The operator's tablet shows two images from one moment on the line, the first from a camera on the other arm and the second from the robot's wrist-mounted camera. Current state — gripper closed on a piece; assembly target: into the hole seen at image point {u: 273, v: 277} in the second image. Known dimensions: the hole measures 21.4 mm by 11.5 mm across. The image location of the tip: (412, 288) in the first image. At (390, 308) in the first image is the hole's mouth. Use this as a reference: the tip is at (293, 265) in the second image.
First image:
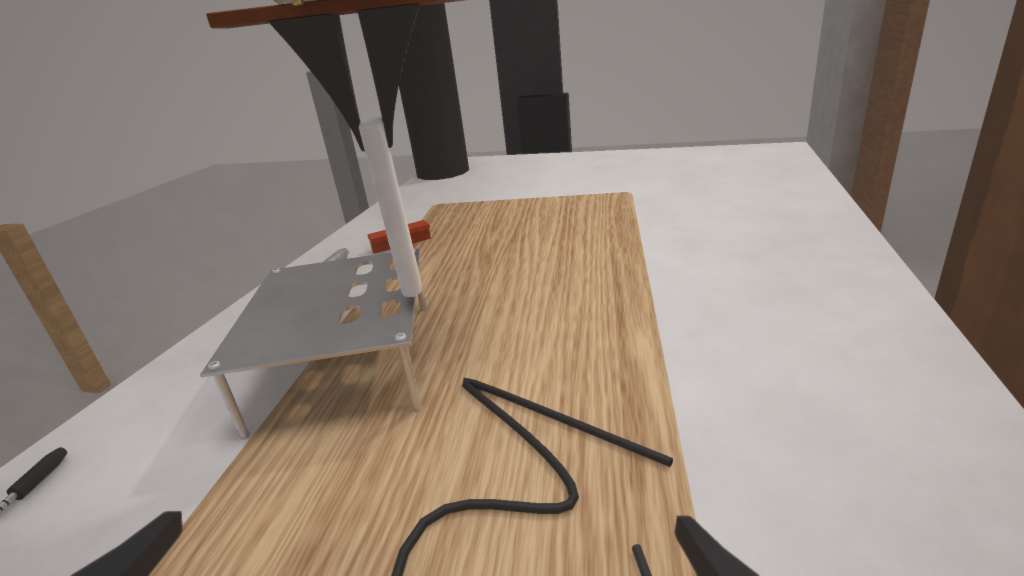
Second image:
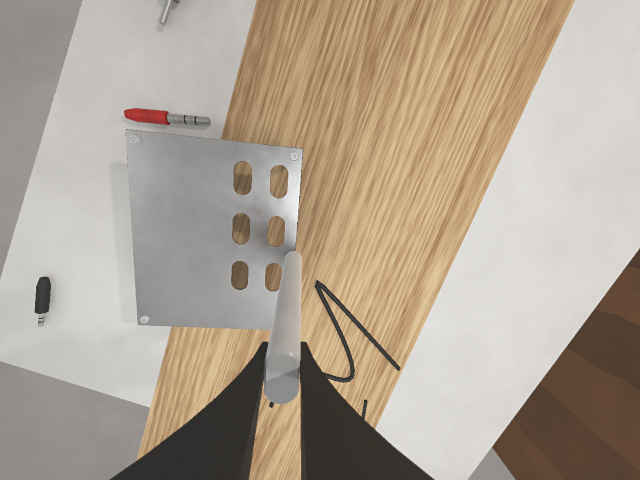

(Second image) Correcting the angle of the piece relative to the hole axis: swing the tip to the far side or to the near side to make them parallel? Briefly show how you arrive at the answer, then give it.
If it were straight, the piece would be seen about 18° from end-on
It's seen about 22° from end-on
Its tail end leans 22 - 18 = 4° to the far side, so its tip points to the near side
Answer: far side

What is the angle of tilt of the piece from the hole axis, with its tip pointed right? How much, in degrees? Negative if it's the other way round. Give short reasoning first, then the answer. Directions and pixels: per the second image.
Tip at (293, 265)
50 mm back along its center line: (289, 303)
If it were straight, that would be at (291, 297)
The difference has a component of 1.3 px left
At about 2.03 px/mm, that's 1.3 / 2.03 = 0.6 mm
Its tail end leans asin(0.6 / 50) = 1° that way, so its tip points right
Answer: 1

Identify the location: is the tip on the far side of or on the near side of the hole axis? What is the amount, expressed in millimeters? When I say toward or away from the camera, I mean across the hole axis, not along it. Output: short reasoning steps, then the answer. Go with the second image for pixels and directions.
The second image: tip at (293, 265), hole at (273, 277)
The first image: tip at (412, 288), hole at (390, 308)
Let g be the gap along the axis, d the offset away from the second image's camera, and s the offset to the right in the second image
s ≈ 12.0 mm
In the second image it looks -10.8 mm out along the axis: 0.37 g + 0.93 d - 0.08 s = -10.8
In the first image it looks 8.2 mm out along the axis: 0.9 g - 0.43 d - 0.12 s = 8.2
Solving: g = 4.8 mm, d = -12.5 mm
Answer: near side, 12.5 mm

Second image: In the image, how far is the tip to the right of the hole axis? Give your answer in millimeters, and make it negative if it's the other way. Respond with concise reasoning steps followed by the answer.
Tip at (293, 265), hole at (273, 277)
Gap along the axis ≈ 4.8 mm
Pushed straight in, it lands at (293, 263)
Its miss has a component of 17.3 px right
Scale that way ≈ 1.44 px/mm
Offset = 17.3 / 1.44 = 12.0 mm
Answer: 12.0
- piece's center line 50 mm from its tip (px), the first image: (392, 209)
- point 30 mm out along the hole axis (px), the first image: (378, 260)
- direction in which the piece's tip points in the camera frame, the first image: [0.12, 0.85, 0.52]
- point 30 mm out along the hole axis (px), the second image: (268, 296)
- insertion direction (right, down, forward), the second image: [-0.09, -0.22, 0.97]
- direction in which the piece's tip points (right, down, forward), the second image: [-0.06, -0.28, 0.96]
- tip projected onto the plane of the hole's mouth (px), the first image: (413, 295)

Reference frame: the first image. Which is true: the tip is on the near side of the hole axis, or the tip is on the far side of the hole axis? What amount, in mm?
far side, 9.2 mm

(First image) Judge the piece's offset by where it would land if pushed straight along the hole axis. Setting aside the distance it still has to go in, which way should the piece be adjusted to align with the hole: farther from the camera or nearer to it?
Nearer
